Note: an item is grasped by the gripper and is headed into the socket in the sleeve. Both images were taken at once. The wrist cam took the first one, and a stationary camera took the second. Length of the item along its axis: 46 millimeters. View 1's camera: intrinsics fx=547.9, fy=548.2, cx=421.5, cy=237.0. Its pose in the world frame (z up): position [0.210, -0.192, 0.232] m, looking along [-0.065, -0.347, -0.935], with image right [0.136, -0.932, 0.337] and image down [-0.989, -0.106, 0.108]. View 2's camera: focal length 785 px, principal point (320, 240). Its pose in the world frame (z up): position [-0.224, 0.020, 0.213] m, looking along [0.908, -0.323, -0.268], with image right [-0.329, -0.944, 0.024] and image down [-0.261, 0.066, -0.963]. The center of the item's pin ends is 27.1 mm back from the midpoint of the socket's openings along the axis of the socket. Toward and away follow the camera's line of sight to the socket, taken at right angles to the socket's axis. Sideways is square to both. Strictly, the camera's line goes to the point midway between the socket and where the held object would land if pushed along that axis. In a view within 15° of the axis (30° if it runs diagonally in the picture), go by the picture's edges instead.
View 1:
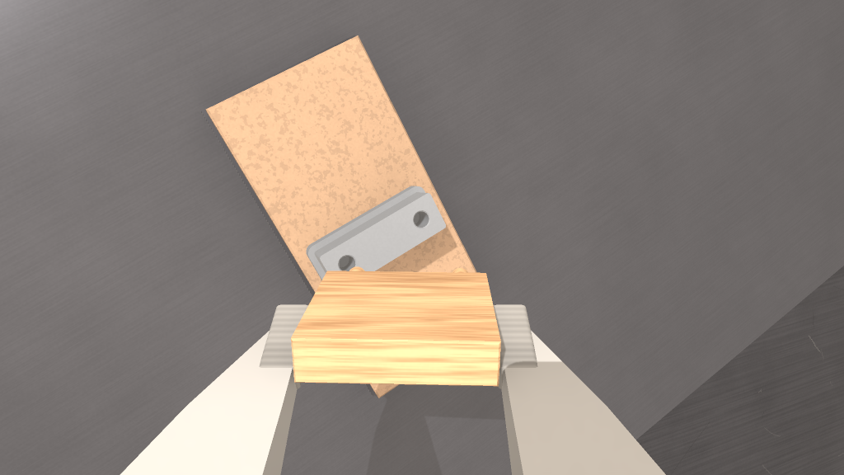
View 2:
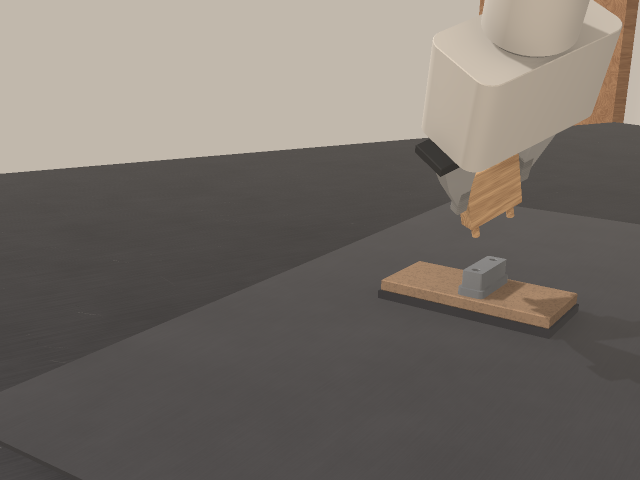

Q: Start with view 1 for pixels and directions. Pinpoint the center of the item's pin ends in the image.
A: (408, 274)
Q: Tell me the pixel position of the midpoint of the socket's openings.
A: (385, 241)
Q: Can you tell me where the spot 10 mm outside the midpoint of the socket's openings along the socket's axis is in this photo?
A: (394, 245)
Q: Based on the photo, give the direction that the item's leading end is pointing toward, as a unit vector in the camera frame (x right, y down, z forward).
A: [0.03, -0.31, 0.95]
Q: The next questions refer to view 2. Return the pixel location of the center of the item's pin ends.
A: (493, 226)
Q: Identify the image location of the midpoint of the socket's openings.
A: (485, 264)
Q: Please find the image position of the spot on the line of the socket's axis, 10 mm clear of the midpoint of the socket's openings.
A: (486, 249)
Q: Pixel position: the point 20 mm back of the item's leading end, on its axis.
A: (490, 200)
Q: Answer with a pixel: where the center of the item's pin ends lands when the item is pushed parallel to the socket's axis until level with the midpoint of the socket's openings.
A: (489, 267)
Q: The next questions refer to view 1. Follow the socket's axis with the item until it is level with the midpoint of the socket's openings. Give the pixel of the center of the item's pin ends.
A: (382, 260)
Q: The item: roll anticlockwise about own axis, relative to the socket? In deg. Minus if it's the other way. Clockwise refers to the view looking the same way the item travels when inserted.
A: -26.6
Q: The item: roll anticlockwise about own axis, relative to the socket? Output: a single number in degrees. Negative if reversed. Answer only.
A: -26.6
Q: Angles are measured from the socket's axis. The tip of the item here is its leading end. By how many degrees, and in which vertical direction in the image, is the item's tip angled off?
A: 19.8° up
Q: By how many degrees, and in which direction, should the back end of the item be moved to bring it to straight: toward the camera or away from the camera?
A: 14.1°, away from the camera
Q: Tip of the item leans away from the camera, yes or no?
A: Yes
